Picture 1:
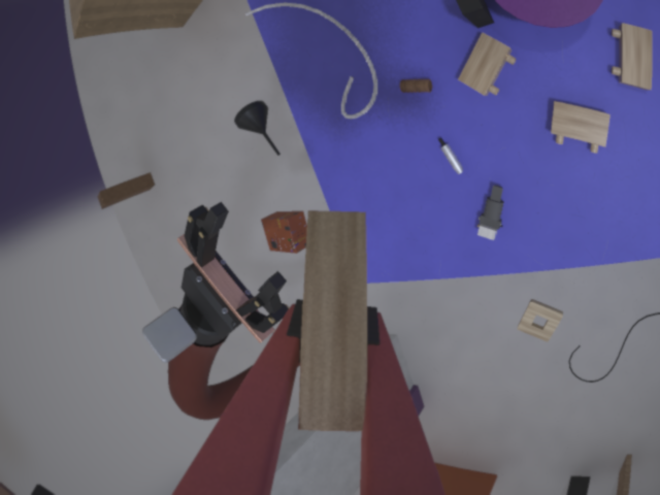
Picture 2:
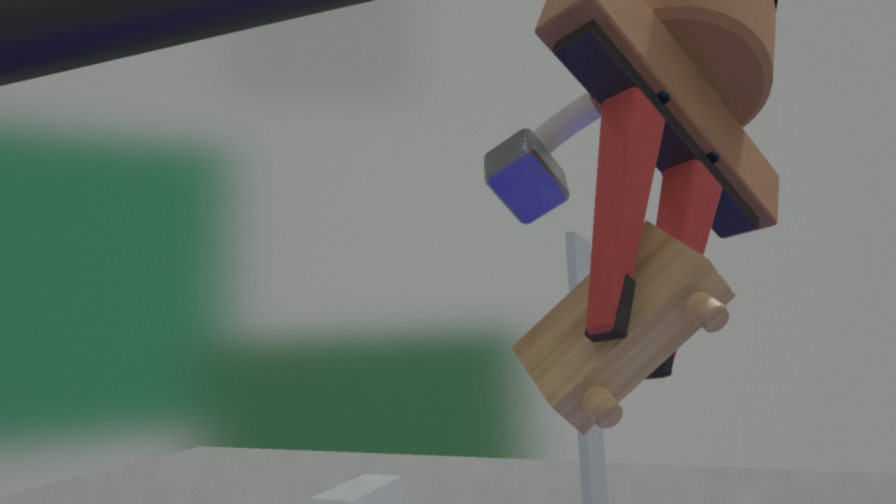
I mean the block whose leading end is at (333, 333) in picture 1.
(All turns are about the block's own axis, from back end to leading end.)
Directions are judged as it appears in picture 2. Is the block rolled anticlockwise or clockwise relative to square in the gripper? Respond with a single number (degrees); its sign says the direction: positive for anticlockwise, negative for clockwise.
-5
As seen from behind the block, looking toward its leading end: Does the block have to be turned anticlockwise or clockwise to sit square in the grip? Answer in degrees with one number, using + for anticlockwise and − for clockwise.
-5
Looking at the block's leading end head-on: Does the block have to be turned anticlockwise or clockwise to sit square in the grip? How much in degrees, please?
5° anticlockwise
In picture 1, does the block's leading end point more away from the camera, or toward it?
away
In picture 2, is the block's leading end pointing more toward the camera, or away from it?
toward
